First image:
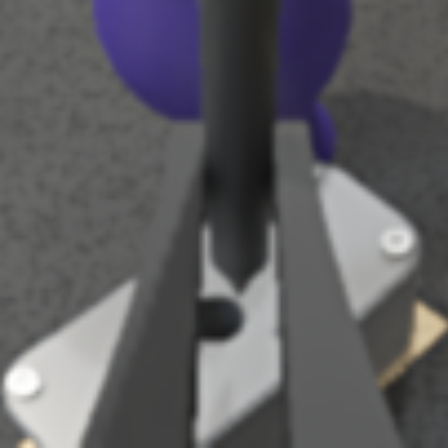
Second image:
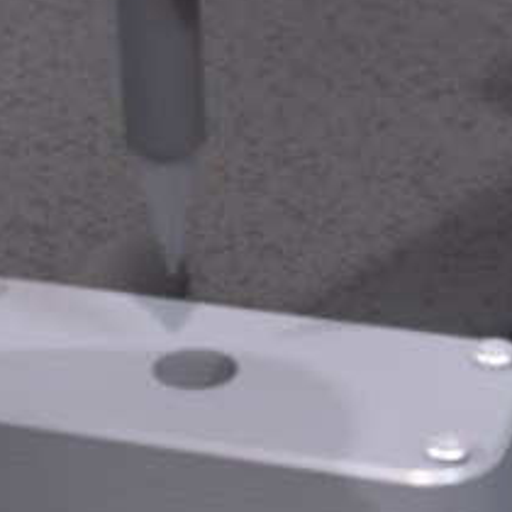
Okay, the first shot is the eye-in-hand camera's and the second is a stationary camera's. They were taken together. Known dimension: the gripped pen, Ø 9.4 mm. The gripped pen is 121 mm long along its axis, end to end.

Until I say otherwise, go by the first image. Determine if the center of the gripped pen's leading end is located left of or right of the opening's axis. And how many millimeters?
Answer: Right, 4.8 mm
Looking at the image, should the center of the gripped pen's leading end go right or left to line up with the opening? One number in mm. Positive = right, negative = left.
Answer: -4.8
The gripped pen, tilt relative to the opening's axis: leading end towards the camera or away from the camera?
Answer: Away
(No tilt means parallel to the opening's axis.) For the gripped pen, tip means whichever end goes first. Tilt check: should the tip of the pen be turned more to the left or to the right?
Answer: right
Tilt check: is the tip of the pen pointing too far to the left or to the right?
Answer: left
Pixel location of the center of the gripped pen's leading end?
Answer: (239, 294)
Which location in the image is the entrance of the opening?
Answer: (216, 319)
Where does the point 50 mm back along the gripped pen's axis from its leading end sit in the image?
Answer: (239, 150)
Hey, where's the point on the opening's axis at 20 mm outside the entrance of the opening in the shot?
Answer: (202, 272)
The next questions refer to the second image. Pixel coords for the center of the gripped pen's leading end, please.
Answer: (172, 272)
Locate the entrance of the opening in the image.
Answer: (195, 369)
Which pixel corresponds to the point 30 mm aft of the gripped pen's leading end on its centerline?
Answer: (159, 27)
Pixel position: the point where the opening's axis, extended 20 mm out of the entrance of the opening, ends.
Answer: (193, 215)
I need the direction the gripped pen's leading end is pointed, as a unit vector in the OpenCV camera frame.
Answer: [0.10, 0.90, 0.42]
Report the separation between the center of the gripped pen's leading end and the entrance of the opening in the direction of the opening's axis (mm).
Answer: 10.5 mm
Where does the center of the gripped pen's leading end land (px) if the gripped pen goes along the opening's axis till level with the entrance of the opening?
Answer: (174, 351)
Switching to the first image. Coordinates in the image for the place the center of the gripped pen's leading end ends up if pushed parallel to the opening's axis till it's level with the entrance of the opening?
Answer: (245, 318)
